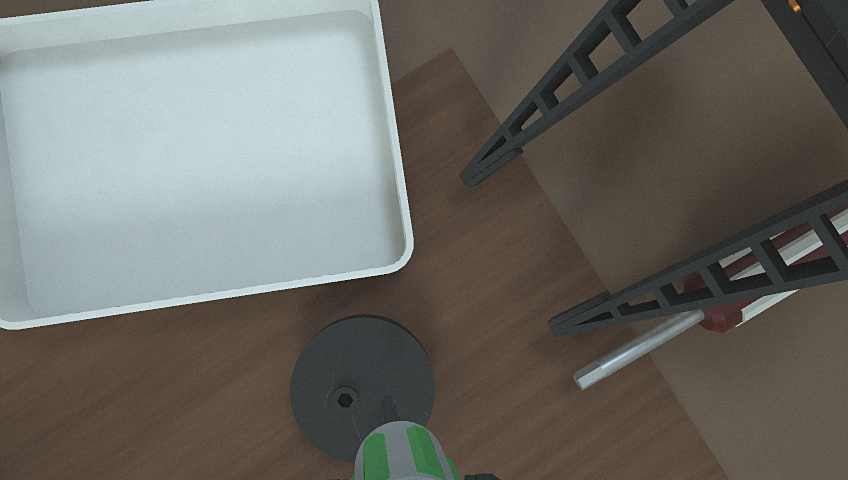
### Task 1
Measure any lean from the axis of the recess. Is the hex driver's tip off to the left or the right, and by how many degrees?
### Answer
The left, 2.8°
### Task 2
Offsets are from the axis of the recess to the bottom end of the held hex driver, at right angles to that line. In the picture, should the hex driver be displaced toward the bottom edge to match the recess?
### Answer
Yes
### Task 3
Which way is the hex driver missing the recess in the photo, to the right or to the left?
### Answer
It's missing it to the right.
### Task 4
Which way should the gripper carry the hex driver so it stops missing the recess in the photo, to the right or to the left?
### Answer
It should carry it to the left.
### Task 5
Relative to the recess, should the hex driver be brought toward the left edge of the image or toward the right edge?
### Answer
It should be brought toward the left edge.
